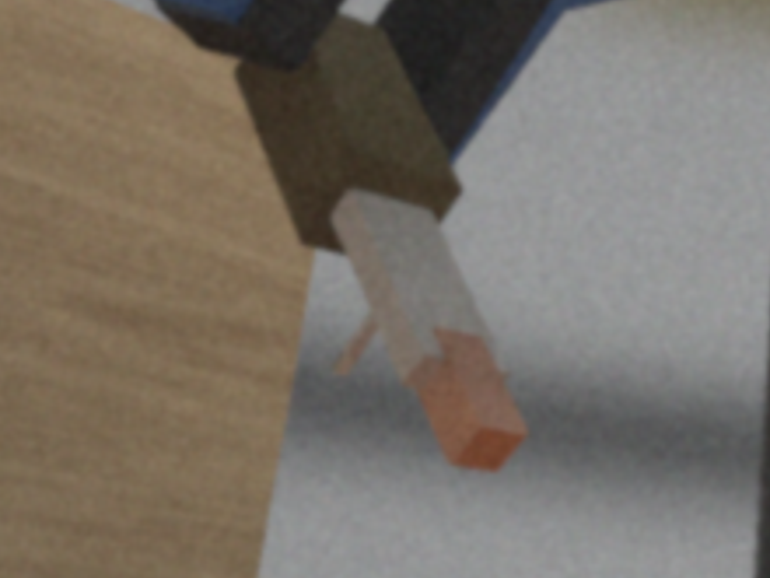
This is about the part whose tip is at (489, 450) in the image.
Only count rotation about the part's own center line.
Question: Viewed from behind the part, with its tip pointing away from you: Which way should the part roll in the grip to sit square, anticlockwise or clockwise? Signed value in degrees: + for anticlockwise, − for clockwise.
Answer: 25
